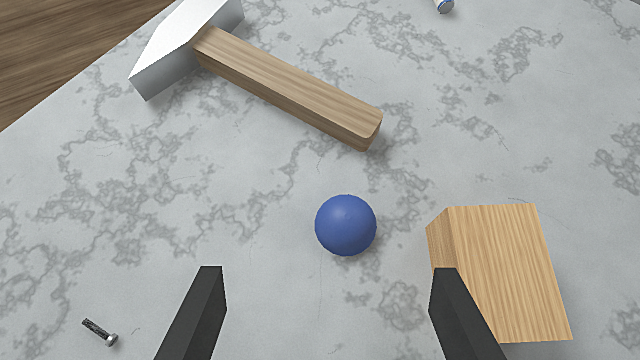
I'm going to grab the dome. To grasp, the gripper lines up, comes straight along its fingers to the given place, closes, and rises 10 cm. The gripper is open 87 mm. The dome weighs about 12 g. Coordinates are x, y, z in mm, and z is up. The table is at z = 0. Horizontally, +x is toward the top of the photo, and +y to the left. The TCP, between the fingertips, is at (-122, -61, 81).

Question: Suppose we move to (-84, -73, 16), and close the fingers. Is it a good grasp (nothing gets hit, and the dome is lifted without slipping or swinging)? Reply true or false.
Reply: false

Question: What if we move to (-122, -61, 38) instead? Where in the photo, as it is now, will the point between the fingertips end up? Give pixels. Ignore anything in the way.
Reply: (326, 295)

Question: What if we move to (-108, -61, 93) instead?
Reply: (328, 249)

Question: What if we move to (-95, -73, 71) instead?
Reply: (352, 230)

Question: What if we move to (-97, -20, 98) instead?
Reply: (227, 218)

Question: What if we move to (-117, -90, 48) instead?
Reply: (382, 284)

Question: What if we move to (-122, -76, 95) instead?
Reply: (367, 283)

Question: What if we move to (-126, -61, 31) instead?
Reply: (325, 303)

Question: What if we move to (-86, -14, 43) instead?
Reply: (243, 227)
